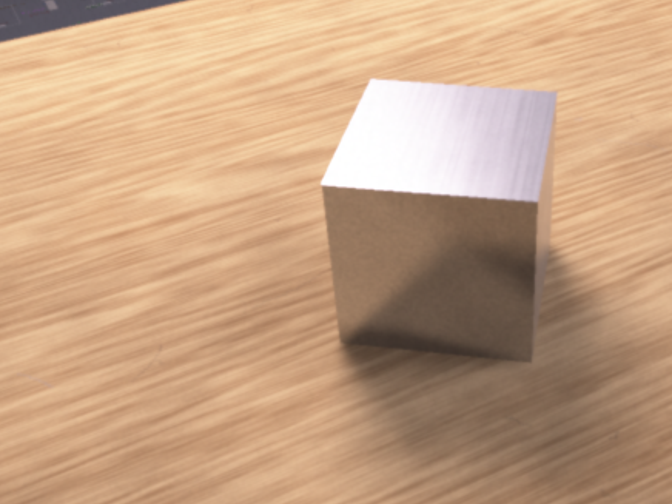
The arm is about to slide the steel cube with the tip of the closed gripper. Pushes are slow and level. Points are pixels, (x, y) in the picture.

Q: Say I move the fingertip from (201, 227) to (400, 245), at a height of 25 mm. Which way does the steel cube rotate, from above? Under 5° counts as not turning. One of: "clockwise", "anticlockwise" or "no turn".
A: anticlockwise

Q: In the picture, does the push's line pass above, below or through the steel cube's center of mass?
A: Below it

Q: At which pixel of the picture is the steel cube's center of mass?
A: (449, 217)
